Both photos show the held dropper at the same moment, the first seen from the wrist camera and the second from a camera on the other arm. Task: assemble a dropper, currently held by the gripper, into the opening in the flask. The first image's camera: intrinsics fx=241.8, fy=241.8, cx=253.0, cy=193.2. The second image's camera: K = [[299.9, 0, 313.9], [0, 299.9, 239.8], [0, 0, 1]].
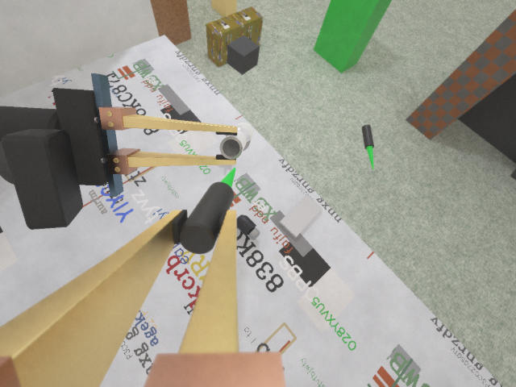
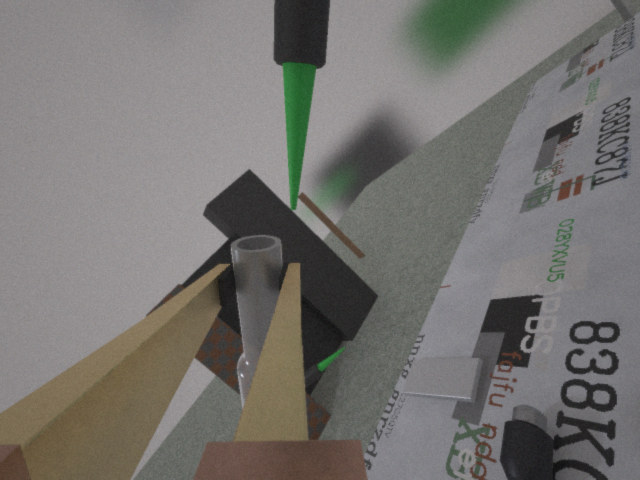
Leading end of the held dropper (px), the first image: (234, 168)
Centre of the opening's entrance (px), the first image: (231, 148)
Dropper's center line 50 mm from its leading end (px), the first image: (221, 193)
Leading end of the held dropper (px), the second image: (293, 209)
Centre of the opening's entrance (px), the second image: (256, 243)
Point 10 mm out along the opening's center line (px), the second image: (253, 218)
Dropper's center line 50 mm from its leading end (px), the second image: (299, 66)
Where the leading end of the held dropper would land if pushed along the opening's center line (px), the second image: (294, 238)
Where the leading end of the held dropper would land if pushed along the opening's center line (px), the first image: (236, 165)
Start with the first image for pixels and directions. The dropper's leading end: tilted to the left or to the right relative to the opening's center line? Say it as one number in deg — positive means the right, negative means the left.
4
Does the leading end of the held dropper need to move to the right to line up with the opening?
No
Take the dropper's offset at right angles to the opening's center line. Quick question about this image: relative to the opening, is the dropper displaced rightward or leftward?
It's displaced rightward.
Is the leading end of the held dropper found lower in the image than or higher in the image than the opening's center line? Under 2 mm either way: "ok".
Lower
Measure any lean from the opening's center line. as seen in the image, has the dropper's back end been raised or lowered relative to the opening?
it's been lowered.
